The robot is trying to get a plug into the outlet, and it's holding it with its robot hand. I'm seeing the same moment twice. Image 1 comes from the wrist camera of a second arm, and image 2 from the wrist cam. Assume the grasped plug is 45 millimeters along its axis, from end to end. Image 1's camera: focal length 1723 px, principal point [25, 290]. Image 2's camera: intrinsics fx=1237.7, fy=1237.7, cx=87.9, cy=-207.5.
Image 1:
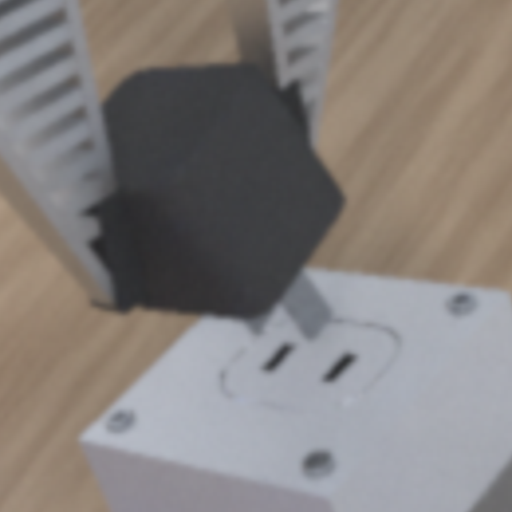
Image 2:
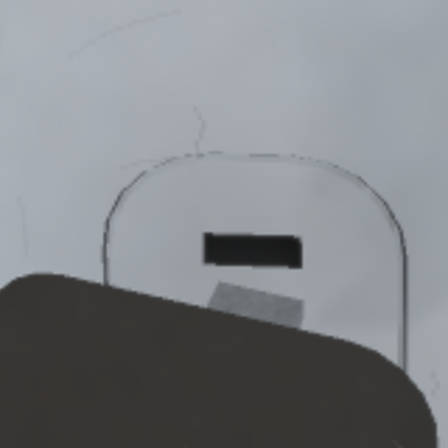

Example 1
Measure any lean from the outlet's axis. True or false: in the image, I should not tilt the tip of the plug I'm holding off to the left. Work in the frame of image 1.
False
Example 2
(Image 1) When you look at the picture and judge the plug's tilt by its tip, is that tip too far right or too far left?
The tip is too far right.
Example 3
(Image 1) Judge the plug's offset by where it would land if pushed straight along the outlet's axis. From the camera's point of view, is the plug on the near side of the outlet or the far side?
The far side.
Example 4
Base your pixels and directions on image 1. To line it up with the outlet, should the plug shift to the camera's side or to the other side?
the camera's side
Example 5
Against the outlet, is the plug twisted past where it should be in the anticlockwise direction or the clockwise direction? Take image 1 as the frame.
clockwise
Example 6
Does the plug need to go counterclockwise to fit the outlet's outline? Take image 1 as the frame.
Yes
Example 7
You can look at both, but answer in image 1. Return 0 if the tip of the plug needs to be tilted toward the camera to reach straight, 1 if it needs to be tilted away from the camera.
0
